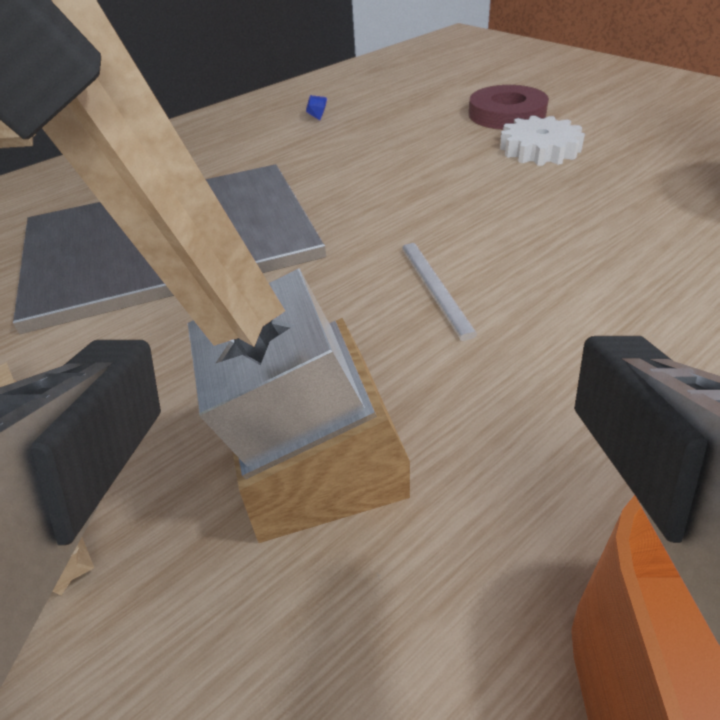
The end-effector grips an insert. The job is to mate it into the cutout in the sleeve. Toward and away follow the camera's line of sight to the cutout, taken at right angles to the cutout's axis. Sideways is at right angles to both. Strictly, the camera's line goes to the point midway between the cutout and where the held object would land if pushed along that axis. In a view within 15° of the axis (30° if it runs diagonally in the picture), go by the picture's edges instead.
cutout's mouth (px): [252, 335]
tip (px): [248, 322]
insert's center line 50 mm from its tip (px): [120, 136]
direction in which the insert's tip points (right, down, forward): [0.33, 0.63, 0.71]
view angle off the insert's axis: 54 degrees
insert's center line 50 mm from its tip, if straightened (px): [120, 136]
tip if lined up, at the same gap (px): [232, 306]
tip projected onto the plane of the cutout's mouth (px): [268, 351]

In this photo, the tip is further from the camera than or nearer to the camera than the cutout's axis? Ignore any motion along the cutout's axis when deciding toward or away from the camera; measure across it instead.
nearer

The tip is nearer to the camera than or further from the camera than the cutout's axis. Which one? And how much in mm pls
nearer, 9.2 mm

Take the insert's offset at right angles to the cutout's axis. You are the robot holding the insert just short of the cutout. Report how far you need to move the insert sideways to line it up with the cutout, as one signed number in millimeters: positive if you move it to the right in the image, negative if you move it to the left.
-1.0 mm

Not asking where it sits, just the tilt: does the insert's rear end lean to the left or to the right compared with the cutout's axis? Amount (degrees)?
0 degrees
